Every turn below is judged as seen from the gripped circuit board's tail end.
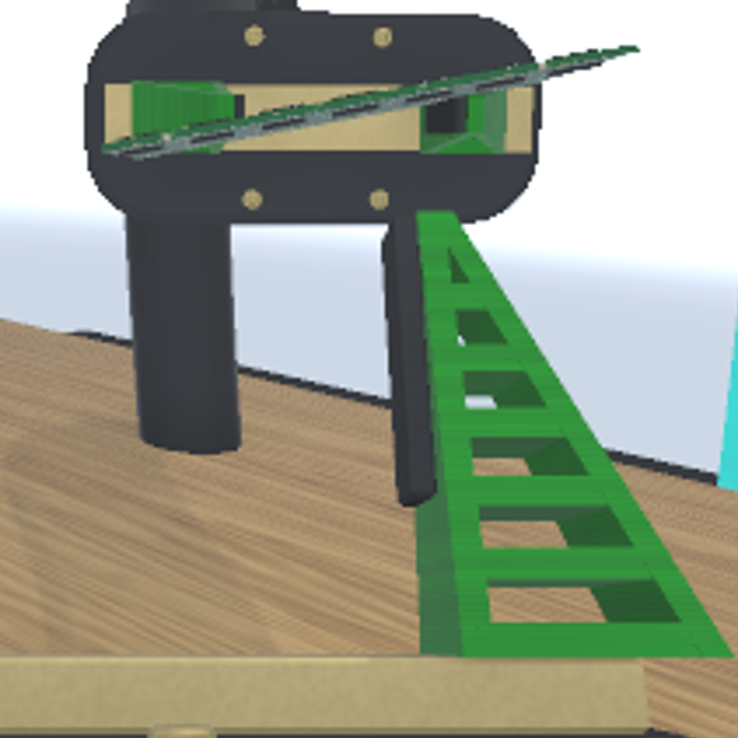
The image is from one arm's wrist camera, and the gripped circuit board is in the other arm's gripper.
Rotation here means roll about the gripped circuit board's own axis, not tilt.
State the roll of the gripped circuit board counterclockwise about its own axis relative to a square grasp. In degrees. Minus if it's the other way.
-11
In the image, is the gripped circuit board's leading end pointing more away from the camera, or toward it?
toward
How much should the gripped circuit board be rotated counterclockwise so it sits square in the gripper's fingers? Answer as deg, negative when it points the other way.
+11
